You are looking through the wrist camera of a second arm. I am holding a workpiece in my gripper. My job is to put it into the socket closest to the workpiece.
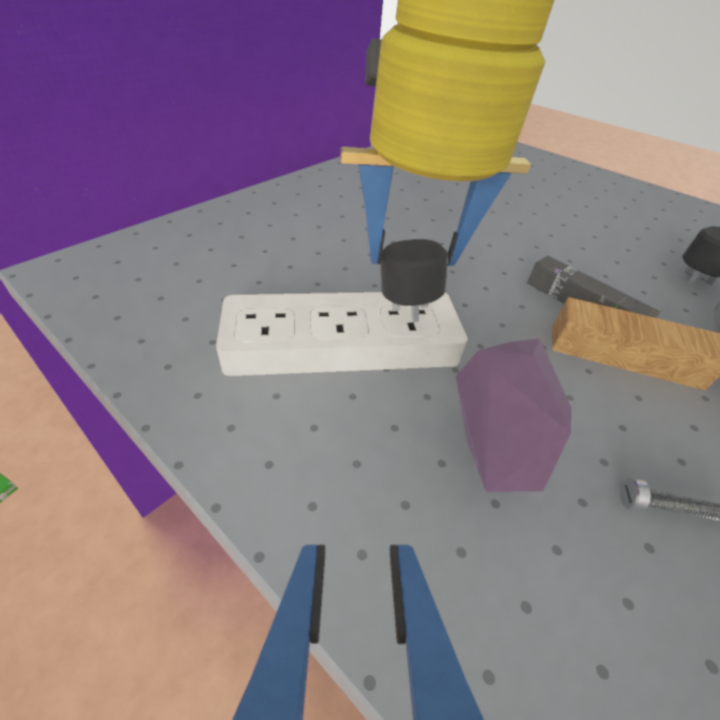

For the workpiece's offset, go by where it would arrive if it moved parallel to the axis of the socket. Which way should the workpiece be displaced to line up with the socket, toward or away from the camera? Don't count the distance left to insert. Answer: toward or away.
away
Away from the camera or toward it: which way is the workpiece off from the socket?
toward
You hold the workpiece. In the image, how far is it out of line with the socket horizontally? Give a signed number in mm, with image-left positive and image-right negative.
-1.4 mm
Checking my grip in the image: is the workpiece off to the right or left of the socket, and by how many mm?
Right, 1.4 mm
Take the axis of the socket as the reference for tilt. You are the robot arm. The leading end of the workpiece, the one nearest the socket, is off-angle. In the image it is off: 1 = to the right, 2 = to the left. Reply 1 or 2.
1
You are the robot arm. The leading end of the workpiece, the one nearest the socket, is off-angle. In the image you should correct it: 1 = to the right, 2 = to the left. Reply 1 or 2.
2
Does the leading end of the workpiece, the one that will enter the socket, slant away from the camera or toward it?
toward
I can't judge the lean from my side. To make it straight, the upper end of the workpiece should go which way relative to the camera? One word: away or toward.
toward
